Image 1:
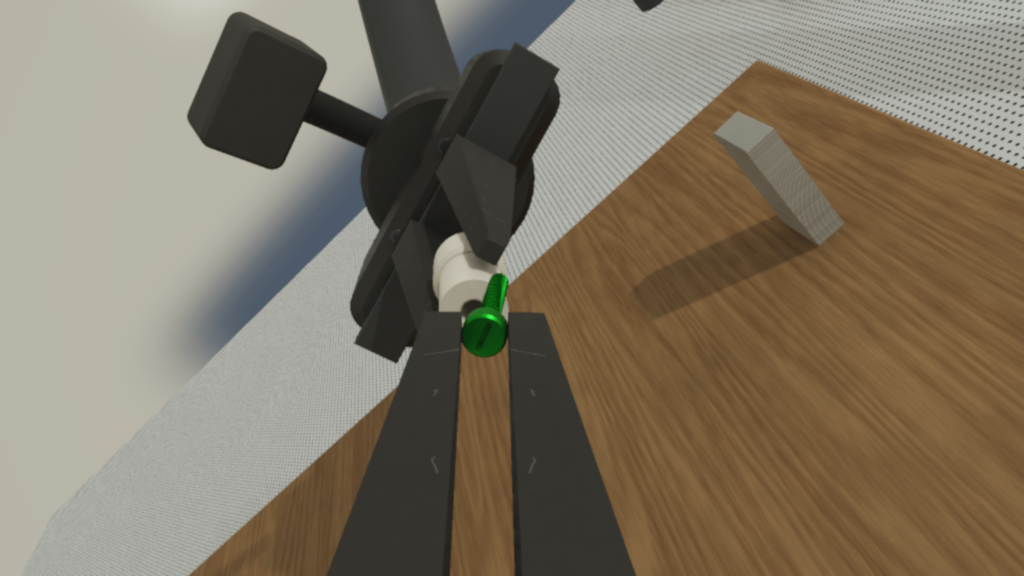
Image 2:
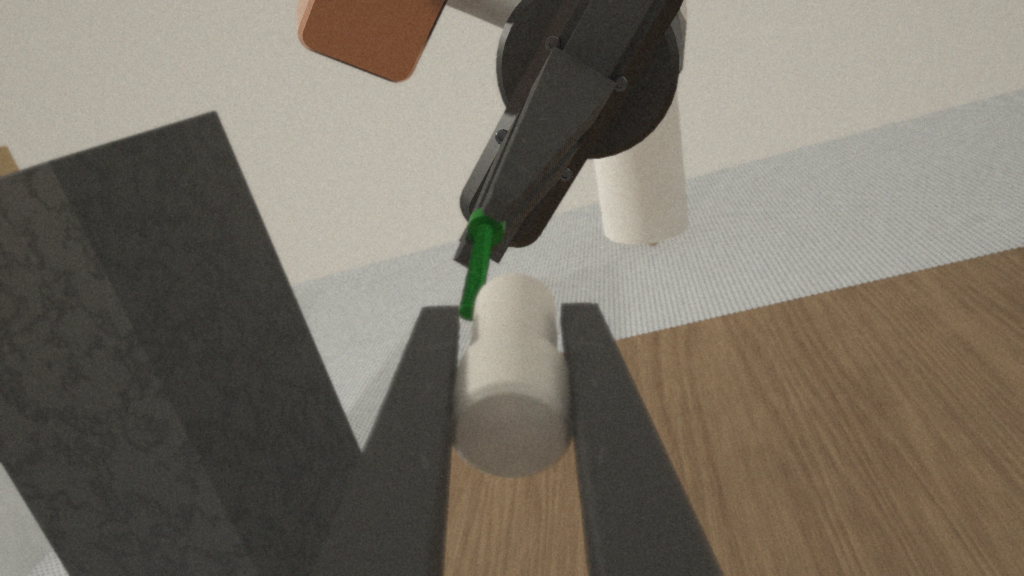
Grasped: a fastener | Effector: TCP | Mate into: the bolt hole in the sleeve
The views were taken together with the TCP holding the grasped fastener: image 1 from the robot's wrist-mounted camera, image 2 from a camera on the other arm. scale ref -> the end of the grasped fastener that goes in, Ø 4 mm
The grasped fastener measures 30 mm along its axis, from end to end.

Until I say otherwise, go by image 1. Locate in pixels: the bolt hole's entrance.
(473, 312)
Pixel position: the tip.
(499, 281)
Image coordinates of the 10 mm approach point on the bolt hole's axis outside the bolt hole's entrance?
(475, 330)
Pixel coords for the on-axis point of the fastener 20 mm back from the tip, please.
(489, 315)
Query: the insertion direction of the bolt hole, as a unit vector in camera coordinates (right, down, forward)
[-0.08, -0.31, 0.95]
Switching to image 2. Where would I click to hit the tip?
(469, 313)
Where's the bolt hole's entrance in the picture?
(515, 308)
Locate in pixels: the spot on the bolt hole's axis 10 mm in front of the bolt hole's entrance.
(516, 281)
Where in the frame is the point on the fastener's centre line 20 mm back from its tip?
(481, 249)
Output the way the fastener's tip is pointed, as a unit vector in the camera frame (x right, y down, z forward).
[-0.08, 0.60, -0.79]
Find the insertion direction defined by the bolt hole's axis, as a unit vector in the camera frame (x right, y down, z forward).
[-0.02, 0.49, -0.87]
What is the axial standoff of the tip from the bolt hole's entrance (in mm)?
0.4
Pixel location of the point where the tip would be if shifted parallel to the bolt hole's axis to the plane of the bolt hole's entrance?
(468, 314)
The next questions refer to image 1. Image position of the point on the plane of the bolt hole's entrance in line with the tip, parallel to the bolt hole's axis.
(498, 281)
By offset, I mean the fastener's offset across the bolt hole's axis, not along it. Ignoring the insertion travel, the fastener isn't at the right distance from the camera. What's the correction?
Move it farther from the camera.
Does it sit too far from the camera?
No.
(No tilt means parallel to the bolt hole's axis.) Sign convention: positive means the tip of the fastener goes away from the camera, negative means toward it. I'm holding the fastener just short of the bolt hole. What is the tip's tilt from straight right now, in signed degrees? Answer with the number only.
2
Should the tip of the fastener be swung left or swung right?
It should be swung left.
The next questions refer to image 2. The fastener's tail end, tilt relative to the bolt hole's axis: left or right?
right
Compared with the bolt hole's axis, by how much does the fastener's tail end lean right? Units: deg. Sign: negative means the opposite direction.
+3
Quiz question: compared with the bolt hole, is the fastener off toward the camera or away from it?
Away from it
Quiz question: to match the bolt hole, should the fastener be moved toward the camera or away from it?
Toward it
